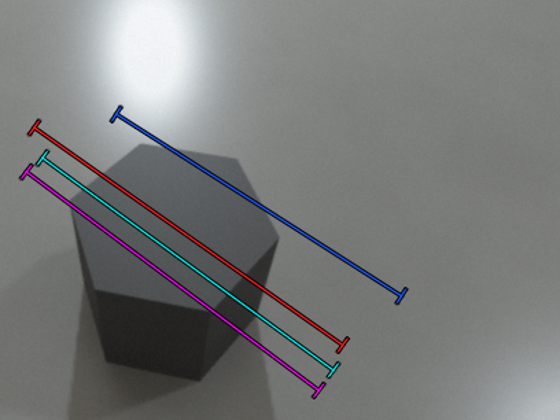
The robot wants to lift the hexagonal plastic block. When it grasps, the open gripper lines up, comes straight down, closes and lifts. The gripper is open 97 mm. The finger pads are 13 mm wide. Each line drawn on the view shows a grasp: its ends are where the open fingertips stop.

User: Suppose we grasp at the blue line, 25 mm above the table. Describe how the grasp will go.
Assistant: It slips out as the fingers close.
